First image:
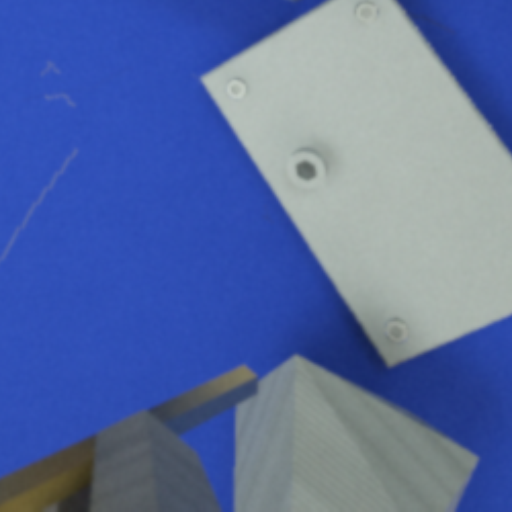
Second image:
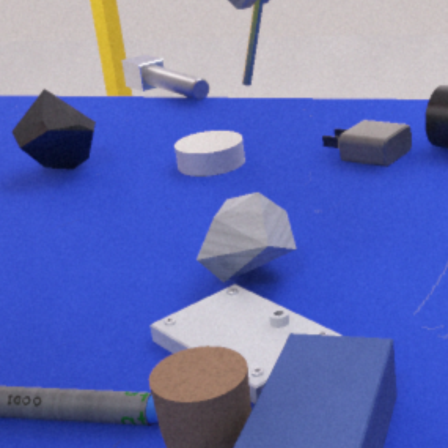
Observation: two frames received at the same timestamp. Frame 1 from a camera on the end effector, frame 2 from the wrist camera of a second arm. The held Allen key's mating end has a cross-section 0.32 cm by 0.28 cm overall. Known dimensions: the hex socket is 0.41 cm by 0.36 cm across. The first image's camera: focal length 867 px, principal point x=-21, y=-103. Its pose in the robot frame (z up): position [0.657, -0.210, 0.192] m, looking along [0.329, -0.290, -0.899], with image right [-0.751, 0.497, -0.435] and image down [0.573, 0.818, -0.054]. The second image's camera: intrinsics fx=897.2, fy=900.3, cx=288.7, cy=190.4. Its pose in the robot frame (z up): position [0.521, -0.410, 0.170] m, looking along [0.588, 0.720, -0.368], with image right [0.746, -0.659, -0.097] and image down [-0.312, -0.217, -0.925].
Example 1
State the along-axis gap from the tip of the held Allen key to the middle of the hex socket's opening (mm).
85
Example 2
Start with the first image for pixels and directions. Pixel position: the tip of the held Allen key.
x=245, y=381
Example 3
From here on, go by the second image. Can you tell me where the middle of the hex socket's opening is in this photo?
x=278, y=313
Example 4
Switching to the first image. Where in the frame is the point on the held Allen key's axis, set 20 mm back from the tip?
x=154, y=426
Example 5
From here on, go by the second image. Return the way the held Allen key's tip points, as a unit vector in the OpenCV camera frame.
[-0.16, 0.86, 0.49]
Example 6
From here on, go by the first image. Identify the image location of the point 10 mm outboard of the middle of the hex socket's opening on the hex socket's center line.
x=300, y=183
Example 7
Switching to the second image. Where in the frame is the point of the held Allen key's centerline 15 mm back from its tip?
x=252, y=41
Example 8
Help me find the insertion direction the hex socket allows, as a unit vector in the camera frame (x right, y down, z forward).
[0.10, 0.92, 0.37]
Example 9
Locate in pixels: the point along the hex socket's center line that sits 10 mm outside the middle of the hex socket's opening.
x=275, y=288
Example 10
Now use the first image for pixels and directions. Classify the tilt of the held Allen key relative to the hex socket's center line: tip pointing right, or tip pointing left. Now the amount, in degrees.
13° right
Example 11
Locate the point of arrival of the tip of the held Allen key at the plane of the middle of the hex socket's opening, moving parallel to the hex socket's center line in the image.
x=315, y=184
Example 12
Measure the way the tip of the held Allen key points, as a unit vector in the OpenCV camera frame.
[0.62, 0.22, 0.75]
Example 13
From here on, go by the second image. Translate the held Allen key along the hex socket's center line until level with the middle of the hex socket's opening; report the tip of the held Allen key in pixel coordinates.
x=273, y=310
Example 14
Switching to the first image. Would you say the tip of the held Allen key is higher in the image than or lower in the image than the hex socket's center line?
lower
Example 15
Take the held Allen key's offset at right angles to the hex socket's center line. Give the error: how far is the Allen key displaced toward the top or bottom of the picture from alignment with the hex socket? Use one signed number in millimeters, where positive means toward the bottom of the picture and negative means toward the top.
+2 mm
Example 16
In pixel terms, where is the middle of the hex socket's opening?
x=306, y=170
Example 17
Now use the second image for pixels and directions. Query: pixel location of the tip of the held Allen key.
x=246, y=84
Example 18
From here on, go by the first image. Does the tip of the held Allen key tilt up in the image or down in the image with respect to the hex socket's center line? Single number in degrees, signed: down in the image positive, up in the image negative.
10
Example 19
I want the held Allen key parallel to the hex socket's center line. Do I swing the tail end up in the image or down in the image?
down
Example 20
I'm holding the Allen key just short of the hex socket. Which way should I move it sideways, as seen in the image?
Left.
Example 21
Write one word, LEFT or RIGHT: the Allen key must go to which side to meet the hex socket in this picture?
LEFT
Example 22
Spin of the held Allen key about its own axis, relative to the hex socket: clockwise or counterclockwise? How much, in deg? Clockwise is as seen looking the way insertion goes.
Unclear from this view: somewhere between 10° clockwise and 18° counterclockwise. A closer look or another angle would help.
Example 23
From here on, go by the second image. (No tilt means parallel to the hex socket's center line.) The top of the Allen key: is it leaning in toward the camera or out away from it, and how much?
In toward the camera, 9 degrees
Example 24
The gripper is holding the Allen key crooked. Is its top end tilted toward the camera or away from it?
toward
